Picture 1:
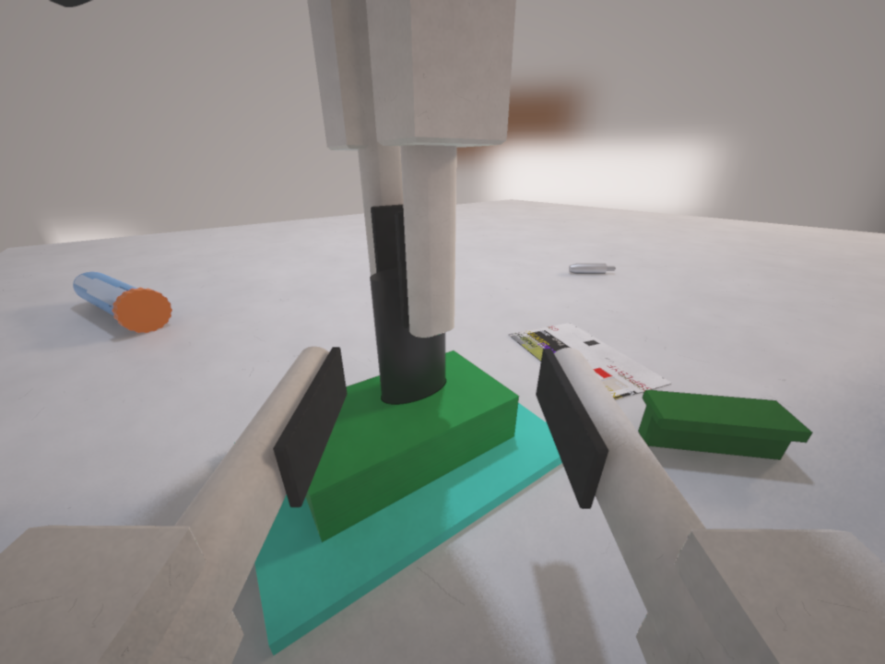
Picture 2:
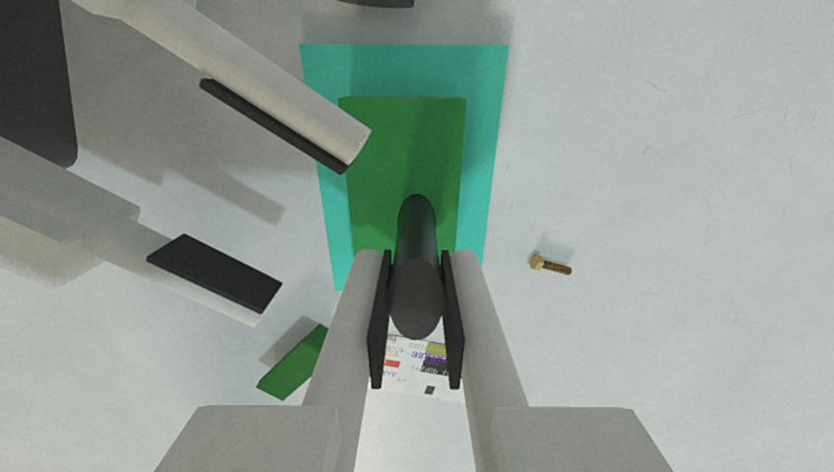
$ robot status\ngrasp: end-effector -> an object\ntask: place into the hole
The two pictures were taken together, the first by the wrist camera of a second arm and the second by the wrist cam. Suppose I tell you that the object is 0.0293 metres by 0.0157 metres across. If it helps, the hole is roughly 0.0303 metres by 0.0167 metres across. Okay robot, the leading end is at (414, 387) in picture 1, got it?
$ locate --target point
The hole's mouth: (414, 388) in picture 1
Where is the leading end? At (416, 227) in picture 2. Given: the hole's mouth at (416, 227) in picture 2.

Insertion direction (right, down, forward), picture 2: [0.00, -0.45, 0.89]
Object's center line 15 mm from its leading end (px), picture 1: (413, 356)
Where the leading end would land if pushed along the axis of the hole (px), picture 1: (414, 388)
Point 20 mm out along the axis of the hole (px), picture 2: (416, 250)
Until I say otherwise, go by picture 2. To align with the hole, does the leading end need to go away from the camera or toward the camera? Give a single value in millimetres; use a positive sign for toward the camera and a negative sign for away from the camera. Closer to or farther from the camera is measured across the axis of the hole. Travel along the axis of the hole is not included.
0
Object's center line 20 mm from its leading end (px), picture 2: (416, 250)
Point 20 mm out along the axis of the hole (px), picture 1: (412, 346)
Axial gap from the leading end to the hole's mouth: 0 mm
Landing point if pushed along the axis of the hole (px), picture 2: (416, 227)
